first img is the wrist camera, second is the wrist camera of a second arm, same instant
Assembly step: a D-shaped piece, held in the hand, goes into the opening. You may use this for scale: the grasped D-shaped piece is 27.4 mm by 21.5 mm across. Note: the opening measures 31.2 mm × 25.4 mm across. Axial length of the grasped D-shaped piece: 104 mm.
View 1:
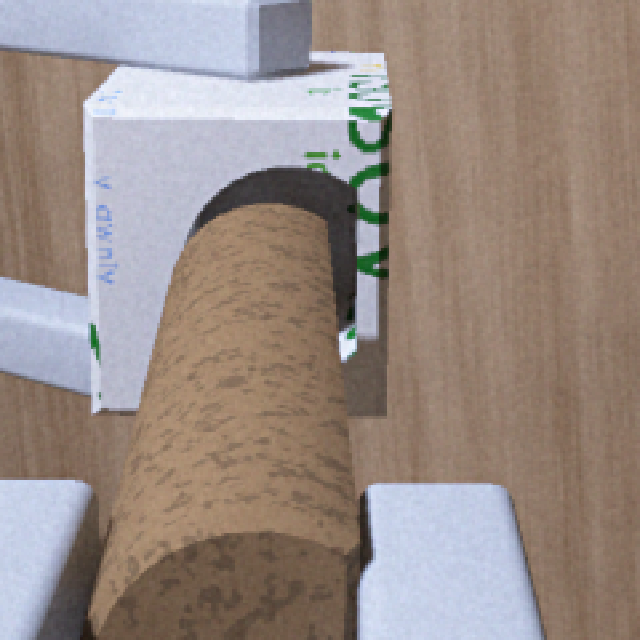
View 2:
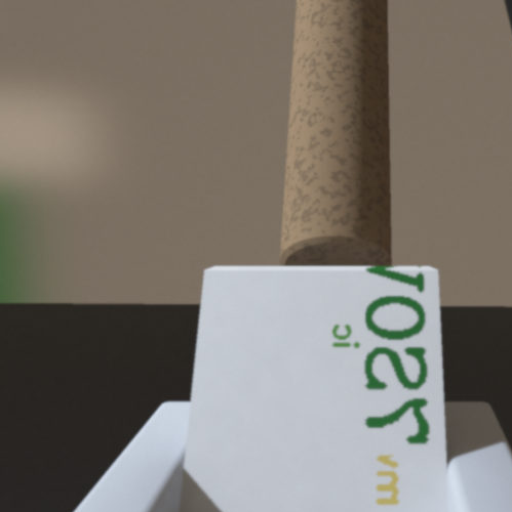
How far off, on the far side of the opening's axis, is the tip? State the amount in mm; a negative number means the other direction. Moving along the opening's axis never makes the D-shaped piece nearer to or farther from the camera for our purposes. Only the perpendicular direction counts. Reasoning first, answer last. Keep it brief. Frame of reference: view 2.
View 2: tip at (335, 268), opening at (332, 314)
View 1: tip at (268, 299), opening at (289, 272)
Let g be the gap along the axis, d the offset away from view 2's camera, and s the offset to the right in view 2
s ≈ 0.5 mm
In view 2 it looks 11.4 mm out along the axis: 0.94 g - 0.35 d = 11.4
In view 1 it looks -2.4 mm across the axis (right is positive): 0.98 d + 0.18 s = -2.4
Solving: g = 11.2 mm, d = -2.5 mm
Answer: -2.5
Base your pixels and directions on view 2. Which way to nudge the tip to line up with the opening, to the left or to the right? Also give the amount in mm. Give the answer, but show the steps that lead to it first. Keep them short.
Tip at (335, 268), opening at (332, 314)
Gap along the axis ≈ 11.3 mm
Pushed straight in, it lands at (335, 310)
Its miss has a component of 2.2 px to the right
Scale that way ≈ 4.16 px/mm
Offset = 2.2 / 4.16 = 0.5 mm
Answer: left, 0.5 mm
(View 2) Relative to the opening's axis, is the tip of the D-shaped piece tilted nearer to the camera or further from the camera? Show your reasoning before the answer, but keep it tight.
Tip at (335, 268)
50 mm back along its center line: (339, 107)
If it were straight, that would be at (339, 102)
The difference has a component of 4.6 px further from the camera
At about 2.4 px/mm, that's 4.6 / 2.4 = 1.9 mm
Its tail end leans asin(1.9 / 50) = 2° that way, so its tip points nearer to the camera
Answer: nearer
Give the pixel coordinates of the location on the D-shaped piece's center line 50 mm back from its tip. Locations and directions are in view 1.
(264, 428)
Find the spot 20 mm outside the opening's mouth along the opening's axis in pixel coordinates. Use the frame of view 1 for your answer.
(284, 312)
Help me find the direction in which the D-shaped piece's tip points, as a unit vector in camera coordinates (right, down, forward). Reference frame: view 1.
[-0.04, -0.24, 0.97]
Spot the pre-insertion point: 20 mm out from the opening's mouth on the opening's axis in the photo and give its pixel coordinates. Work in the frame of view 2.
(334, 241)
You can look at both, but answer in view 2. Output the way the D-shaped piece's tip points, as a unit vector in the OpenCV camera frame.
[0.00, 0.92, -0.40]
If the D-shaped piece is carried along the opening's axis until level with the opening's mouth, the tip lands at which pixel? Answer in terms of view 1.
(272, 277)
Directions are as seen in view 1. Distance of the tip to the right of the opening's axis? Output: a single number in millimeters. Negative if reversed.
-2.4
